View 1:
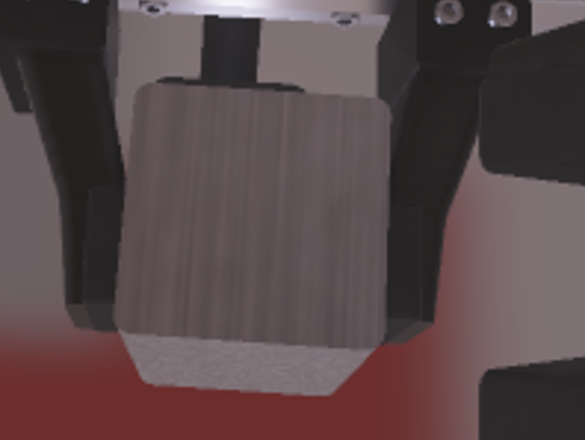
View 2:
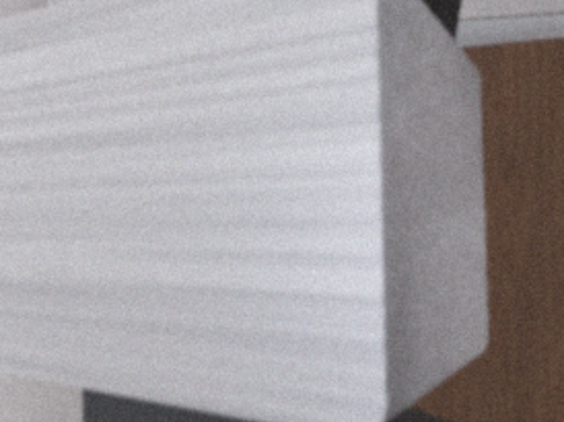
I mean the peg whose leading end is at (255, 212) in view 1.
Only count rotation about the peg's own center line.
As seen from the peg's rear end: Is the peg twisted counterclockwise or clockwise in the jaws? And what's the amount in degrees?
Counterclockwise, 2 degrees

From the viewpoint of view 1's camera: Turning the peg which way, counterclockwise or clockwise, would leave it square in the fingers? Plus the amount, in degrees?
Counterclockwise, 2 degrees
